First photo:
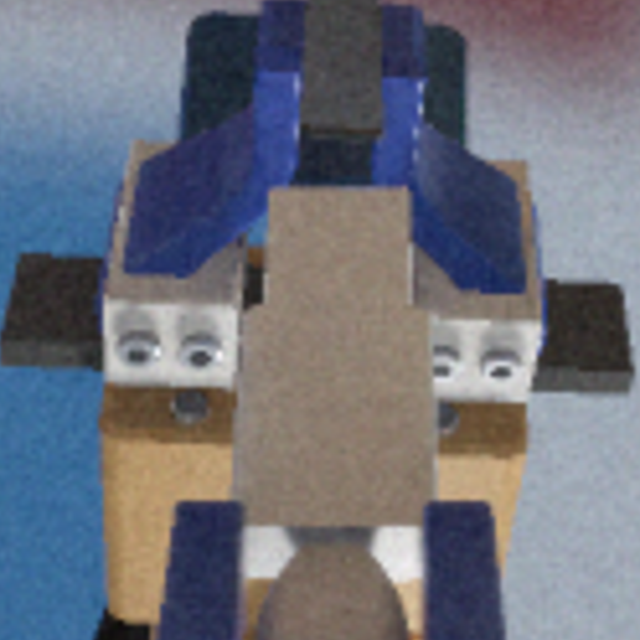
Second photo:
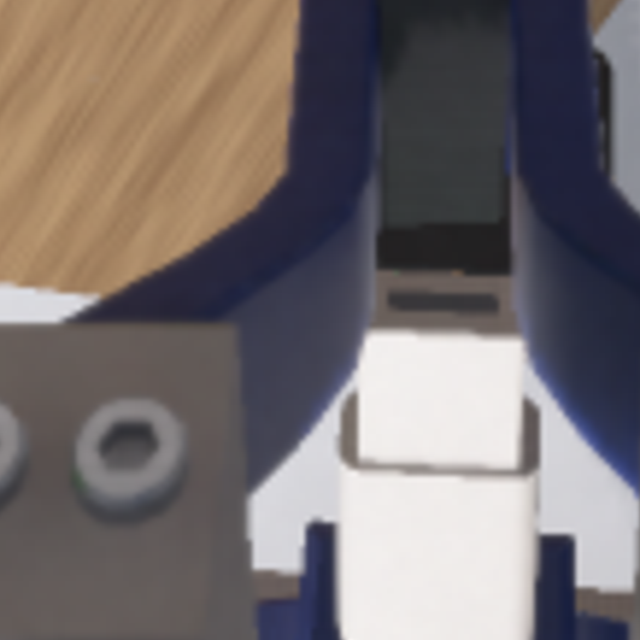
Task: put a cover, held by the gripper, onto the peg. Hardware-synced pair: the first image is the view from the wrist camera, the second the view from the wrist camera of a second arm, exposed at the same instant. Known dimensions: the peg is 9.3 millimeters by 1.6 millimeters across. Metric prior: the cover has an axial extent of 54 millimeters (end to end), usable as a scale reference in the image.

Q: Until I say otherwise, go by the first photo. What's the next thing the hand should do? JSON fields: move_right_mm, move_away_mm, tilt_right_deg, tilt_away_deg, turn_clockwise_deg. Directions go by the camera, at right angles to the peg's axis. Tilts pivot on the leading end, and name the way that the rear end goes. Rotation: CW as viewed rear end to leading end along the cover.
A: {"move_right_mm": 0.0, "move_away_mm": 0.0, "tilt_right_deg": 0, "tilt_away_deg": -15, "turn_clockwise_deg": 4}
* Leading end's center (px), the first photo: [339, 207]
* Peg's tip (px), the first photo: [341, 135]
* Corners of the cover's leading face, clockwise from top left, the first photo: [269, 185], [410, 187], [408, 229], [270, 227]
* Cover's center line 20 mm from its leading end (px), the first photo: [336, 374]
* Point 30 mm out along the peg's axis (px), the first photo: [338, 307]
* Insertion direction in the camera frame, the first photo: [-0.02, -0.43, 0.90]
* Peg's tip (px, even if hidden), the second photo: [442, 217]
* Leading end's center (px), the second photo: [442, 302]
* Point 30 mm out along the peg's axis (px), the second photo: [441, 392]
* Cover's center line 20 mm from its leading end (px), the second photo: [439, 470]
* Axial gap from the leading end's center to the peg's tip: 13.8 mm
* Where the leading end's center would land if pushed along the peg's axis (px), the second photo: [443, 216]
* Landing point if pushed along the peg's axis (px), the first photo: [340, 135]
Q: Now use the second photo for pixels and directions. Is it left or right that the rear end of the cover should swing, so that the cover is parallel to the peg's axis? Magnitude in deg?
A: 0°
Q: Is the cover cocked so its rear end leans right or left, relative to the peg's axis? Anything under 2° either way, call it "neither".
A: neither
